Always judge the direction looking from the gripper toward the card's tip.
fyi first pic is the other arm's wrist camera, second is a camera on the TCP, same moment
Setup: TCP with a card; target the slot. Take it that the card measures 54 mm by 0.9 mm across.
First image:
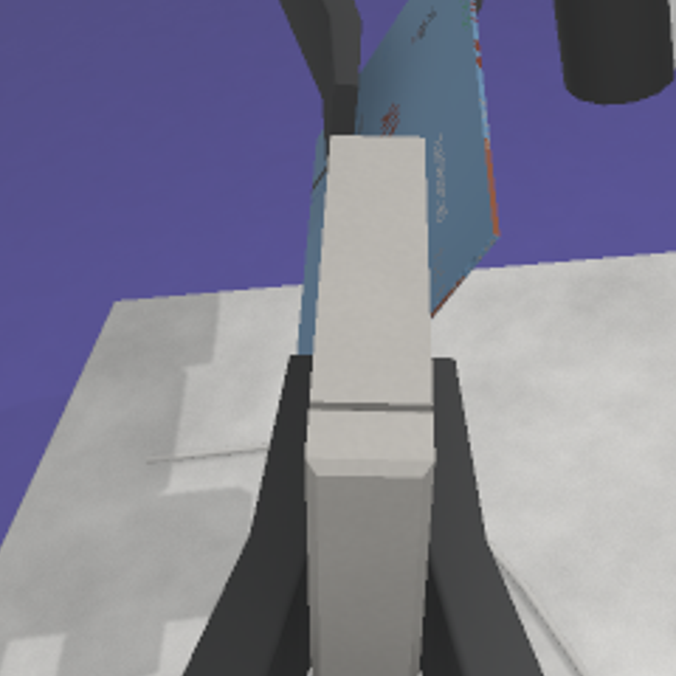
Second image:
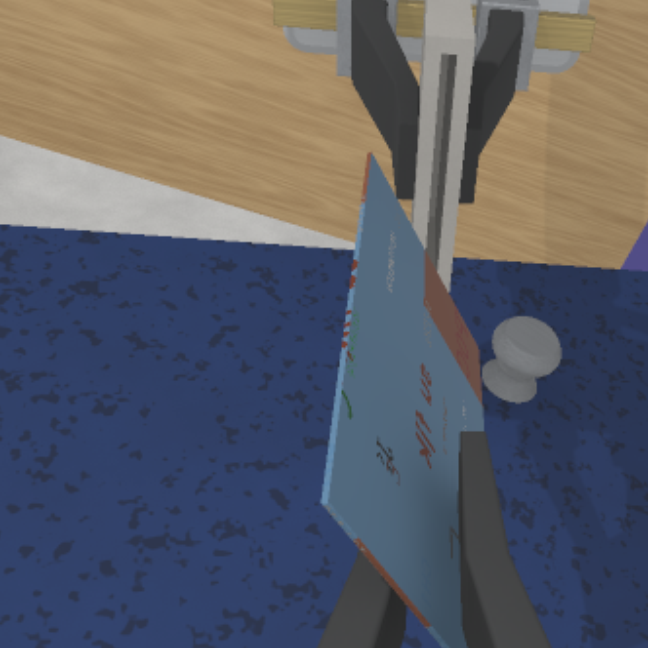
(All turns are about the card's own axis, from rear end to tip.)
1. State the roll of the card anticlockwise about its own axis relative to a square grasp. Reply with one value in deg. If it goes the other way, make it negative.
24
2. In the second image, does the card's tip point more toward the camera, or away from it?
away
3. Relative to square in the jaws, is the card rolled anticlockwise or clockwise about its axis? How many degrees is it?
anticlockwise, 24°
